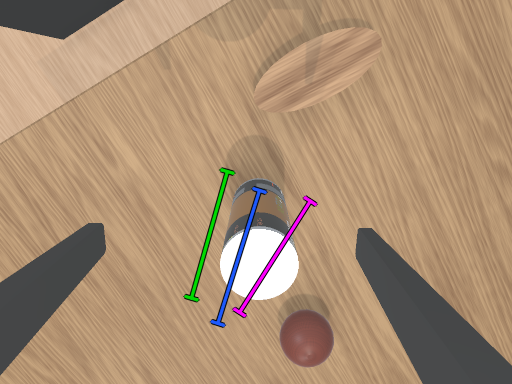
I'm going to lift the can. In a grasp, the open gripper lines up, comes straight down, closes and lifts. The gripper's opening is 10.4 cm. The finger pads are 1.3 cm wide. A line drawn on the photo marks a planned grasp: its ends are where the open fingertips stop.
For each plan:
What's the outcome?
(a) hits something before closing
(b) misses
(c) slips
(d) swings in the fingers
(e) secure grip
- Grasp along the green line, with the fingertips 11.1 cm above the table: b
